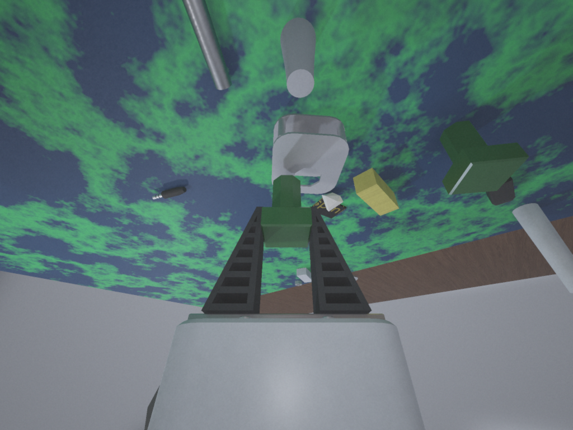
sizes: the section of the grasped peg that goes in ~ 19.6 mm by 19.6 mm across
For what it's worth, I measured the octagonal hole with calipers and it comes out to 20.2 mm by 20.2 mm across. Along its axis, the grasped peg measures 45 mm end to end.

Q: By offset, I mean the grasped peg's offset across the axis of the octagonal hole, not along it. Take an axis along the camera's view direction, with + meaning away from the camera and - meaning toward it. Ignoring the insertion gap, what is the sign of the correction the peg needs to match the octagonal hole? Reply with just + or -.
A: +
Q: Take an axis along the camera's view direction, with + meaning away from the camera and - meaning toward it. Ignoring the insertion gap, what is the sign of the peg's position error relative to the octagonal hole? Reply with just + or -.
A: -
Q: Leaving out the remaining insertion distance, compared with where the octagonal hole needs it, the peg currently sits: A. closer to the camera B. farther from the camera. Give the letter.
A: A
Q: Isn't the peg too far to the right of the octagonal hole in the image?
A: No
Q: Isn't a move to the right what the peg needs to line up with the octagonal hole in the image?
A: Yes
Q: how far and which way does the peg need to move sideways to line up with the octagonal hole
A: 16 mm right
